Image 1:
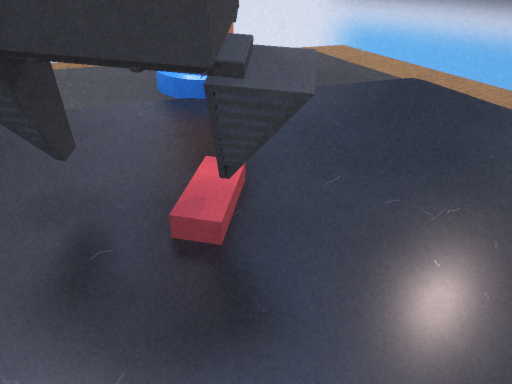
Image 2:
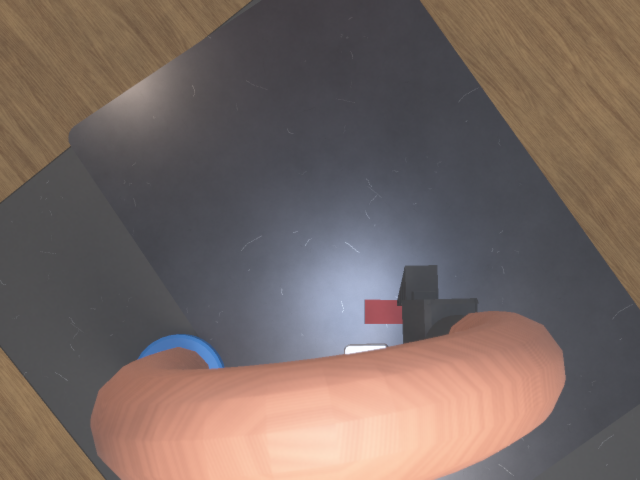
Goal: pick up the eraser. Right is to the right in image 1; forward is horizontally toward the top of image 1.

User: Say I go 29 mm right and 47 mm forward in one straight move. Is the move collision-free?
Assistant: Yes.
